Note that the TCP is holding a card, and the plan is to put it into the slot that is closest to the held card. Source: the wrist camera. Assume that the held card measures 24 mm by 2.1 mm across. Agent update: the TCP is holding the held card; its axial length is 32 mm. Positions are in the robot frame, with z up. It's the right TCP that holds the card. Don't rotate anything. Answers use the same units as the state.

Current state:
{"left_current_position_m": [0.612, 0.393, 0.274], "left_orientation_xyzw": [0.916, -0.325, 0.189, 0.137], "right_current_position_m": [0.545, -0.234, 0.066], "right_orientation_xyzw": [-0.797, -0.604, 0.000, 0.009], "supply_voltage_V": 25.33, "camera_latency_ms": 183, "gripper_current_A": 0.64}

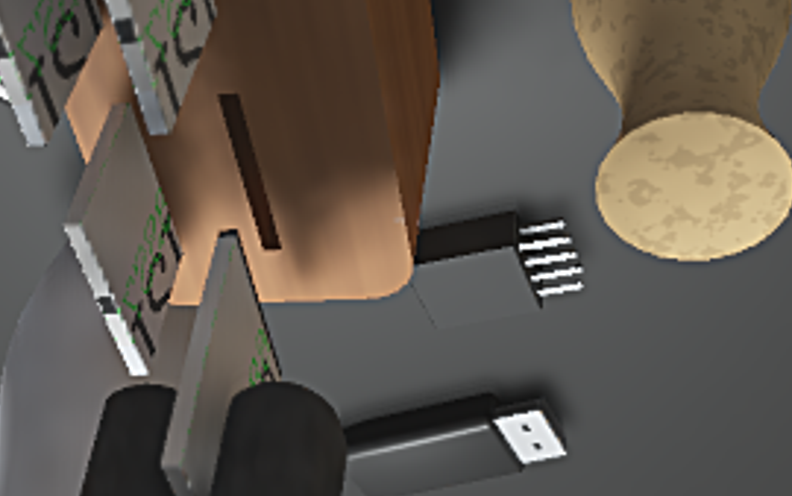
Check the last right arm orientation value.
[-0.797, -0.604, 0.000, 0.009]
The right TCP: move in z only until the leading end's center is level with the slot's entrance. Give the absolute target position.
[0.545, -0.234, 0.055]
